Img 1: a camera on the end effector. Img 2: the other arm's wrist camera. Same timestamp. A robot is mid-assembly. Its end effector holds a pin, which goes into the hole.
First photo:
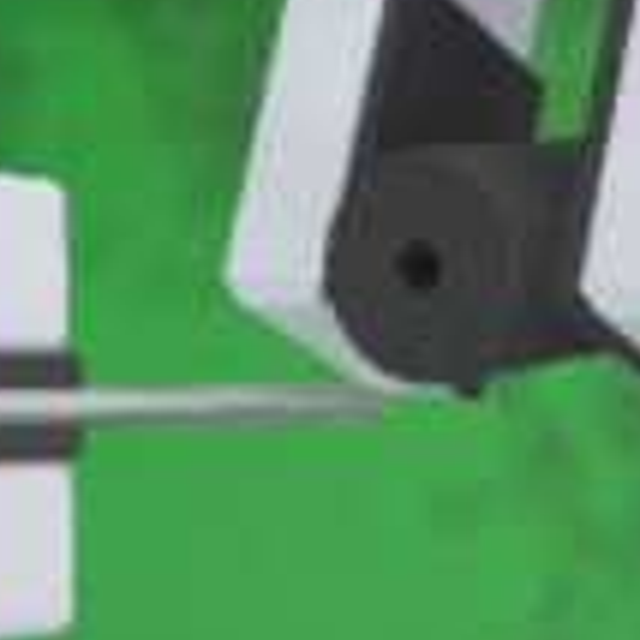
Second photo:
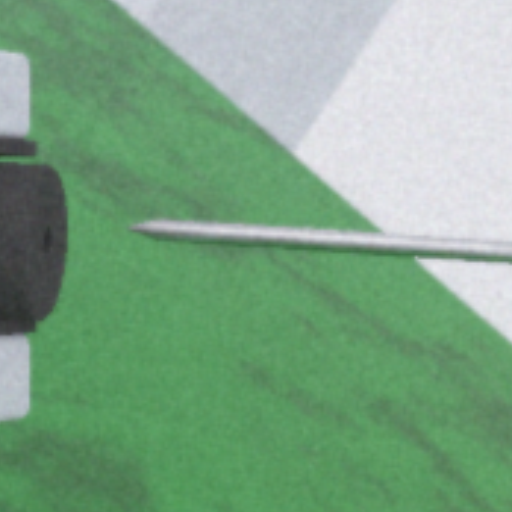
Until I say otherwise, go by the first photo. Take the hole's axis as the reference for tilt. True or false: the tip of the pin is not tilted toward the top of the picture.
True

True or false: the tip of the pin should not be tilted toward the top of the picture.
False

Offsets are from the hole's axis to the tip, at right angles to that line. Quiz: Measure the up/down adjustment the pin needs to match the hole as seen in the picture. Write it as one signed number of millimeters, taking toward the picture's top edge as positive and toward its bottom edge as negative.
+8.0 mm

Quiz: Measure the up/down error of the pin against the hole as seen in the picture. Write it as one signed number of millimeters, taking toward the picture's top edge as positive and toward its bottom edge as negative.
-8.0 mm

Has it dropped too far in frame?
Yes
